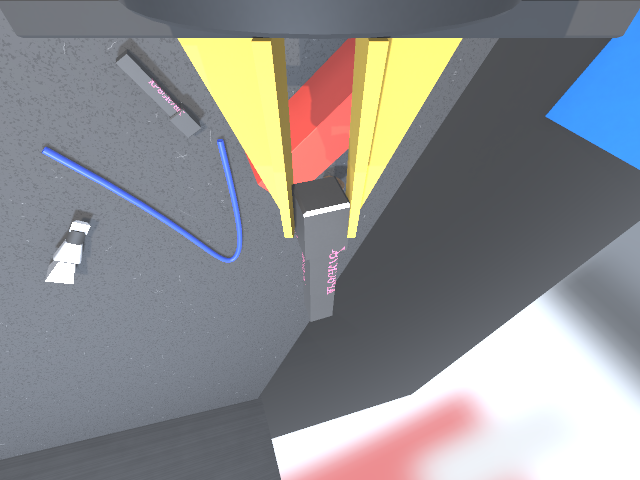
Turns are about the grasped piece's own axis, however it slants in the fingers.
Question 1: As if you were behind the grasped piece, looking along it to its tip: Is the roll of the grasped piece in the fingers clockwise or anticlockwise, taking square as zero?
Anticlockwise
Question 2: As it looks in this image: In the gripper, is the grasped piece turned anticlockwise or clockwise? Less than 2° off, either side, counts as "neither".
Anticlockwise
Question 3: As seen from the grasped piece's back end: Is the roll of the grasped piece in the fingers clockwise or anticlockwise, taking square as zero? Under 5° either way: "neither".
Anticlockwise
